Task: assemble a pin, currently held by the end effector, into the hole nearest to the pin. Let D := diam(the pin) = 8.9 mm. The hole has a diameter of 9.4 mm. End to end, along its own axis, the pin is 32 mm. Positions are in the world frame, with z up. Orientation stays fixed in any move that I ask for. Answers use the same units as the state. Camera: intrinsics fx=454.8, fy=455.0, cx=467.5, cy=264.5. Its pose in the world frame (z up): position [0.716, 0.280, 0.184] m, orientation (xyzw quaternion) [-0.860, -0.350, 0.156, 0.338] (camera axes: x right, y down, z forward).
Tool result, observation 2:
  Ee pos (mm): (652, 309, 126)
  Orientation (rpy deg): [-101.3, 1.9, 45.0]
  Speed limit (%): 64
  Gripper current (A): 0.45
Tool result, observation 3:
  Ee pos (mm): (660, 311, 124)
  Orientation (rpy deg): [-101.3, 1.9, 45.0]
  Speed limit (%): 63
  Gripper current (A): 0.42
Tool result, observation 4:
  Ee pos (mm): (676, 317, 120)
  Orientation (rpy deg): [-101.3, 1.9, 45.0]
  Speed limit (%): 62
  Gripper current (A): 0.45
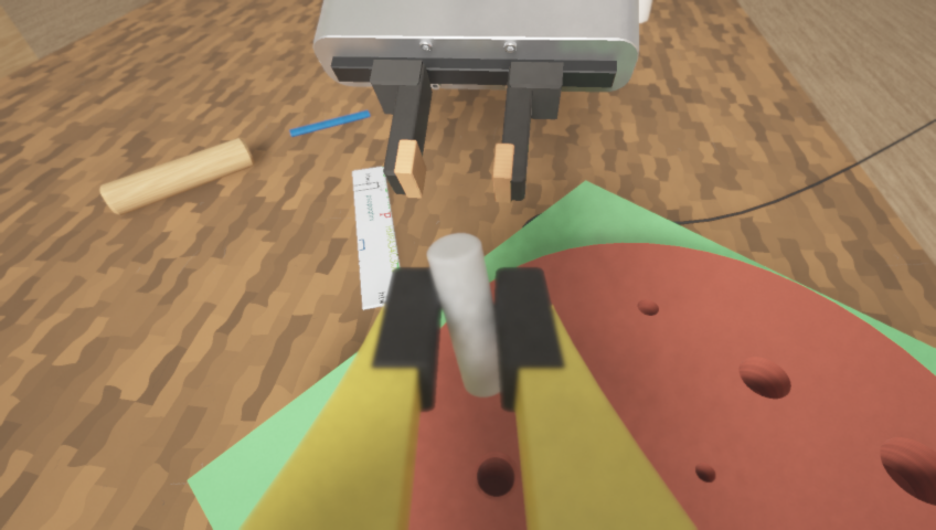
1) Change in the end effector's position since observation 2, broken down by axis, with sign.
(24, 8, -6)
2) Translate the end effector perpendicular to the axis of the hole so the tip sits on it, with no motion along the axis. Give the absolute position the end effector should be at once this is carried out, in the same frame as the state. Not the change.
(682, 314, 120)
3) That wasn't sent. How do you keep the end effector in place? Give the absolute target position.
(676, 317, 120)
